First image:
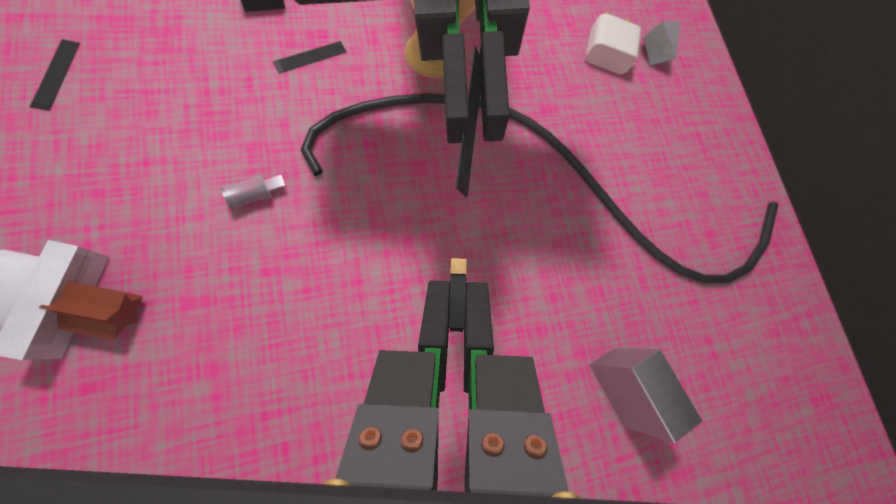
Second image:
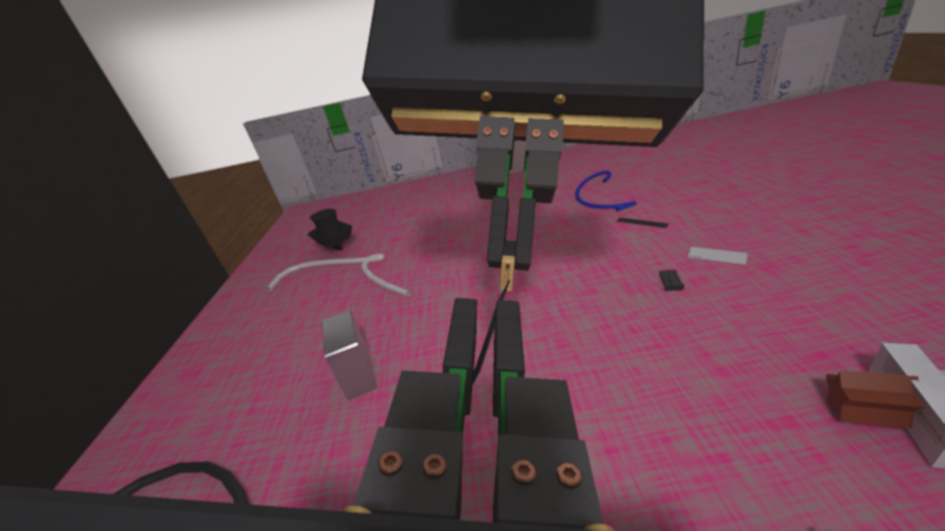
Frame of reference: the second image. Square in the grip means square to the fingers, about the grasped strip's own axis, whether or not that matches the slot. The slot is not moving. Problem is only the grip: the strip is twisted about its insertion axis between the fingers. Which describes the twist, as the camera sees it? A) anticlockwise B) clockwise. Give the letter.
B
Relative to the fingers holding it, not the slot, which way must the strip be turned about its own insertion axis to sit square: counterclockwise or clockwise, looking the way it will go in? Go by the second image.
Counterclockwise
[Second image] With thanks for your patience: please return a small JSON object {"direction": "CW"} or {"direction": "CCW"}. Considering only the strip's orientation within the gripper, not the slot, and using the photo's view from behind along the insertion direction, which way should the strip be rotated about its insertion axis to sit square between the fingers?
{"direction": "CCW"}
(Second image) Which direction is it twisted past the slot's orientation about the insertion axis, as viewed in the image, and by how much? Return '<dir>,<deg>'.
clockwise,20
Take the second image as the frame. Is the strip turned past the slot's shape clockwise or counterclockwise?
clockwise
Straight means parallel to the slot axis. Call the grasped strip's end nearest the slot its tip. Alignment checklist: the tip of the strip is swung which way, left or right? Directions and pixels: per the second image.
right
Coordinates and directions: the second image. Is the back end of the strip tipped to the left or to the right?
left
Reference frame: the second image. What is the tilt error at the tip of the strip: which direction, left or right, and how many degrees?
Right, 5°
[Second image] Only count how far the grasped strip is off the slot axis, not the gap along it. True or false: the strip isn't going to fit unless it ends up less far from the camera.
False
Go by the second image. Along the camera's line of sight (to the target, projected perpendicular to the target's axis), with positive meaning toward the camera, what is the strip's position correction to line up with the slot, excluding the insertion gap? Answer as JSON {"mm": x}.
{"mm": -6.1}
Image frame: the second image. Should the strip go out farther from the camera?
Yes
